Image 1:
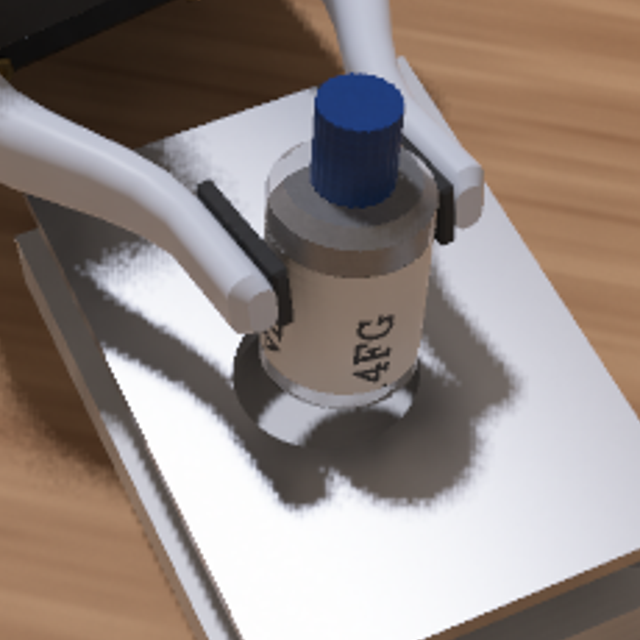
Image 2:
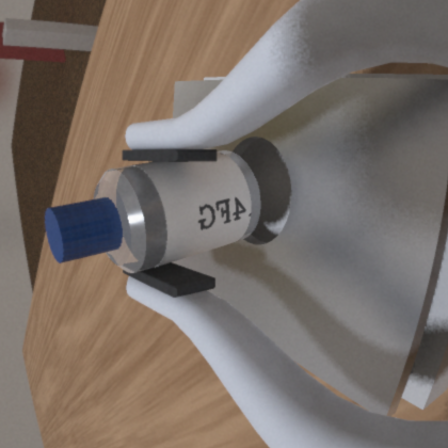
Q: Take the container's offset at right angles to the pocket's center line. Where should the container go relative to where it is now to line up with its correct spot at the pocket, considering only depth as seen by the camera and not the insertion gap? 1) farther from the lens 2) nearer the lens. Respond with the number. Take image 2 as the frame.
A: 2
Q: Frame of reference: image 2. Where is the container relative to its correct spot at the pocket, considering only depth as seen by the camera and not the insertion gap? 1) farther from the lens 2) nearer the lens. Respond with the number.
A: 1
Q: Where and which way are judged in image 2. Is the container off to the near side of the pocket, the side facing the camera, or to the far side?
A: far
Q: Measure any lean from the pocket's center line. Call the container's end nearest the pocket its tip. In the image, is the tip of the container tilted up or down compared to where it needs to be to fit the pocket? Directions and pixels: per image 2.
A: up
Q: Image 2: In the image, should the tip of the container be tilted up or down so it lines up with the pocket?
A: down
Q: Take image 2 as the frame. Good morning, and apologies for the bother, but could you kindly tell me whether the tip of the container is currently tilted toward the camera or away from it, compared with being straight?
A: Away
